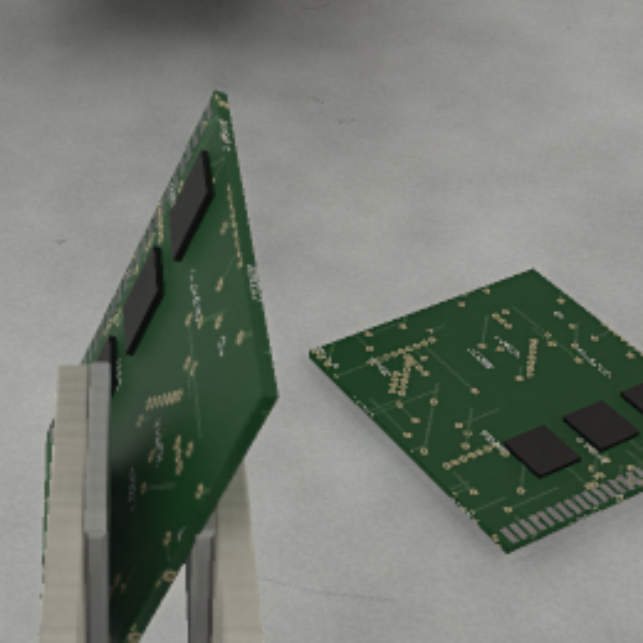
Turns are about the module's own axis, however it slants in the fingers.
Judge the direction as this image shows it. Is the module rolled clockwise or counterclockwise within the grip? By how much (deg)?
22° clockwise

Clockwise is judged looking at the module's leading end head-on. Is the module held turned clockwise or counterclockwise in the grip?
Counterclockwise

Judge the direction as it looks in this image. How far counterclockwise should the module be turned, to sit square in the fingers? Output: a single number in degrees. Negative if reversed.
22

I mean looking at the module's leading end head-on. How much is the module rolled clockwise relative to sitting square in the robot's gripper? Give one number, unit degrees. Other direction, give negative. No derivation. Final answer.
-22
